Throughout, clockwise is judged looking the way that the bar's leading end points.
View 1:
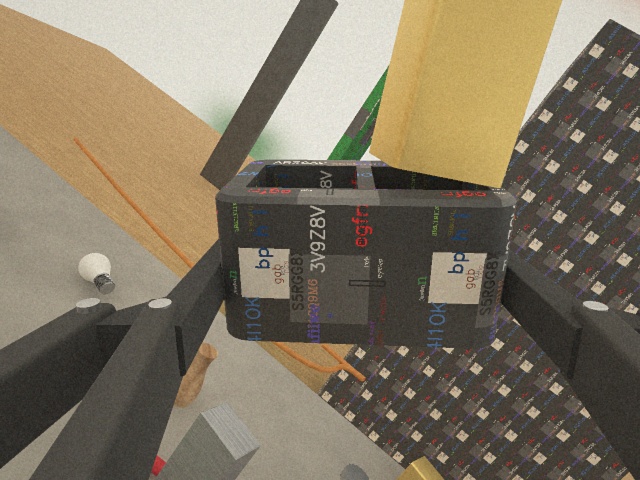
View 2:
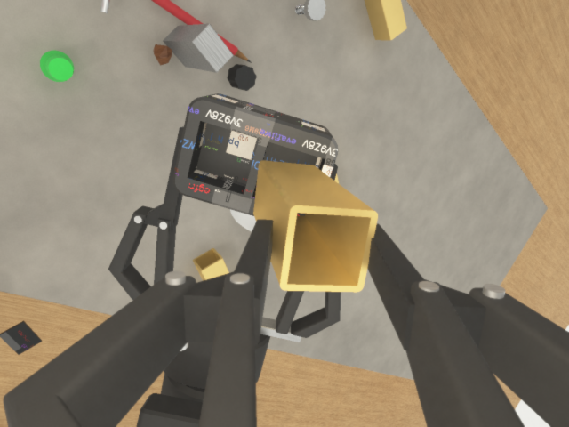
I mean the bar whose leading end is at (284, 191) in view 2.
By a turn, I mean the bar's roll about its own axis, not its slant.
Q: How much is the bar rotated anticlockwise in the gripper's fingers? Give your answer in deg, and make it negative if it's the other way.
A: -5
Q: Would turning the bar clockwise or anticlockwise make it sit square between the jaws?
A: anticlockwise
